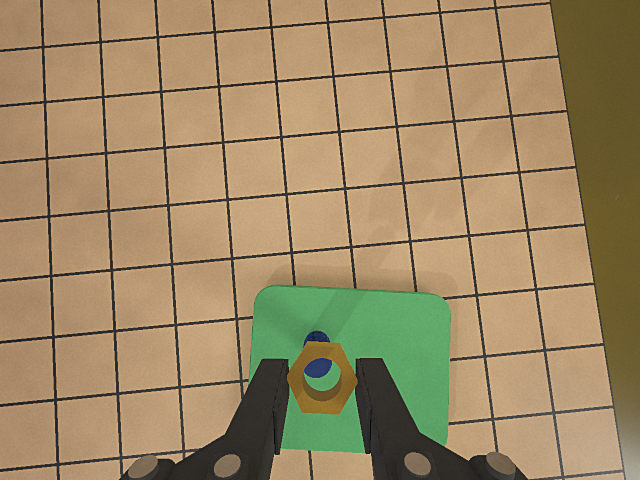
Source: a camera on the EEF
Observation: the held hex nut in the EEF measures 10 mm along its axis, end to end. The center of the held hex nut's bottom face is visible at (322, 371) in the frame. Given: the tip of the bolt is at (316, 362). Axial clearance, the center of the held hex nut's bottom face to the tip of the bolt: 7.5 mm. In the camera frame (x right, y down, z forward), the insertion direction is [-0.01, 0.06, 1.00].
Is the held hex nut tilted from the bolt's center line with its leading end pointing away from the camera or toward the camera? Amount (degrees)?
Away, 6°
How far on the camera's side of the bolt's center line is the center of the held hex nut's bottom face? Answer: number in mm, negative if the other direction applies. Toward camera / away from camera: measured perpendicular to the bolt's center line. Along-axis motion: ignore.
-0.5
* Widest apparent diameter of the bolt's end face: 32 px
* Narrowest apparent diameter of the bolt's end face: 31 px
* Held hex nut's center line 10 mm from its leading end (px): (322, 379)
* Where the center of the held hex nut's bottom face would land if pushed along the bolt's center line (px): (322, 363)
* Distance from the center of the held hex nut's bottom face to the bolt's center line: 2.3 mm
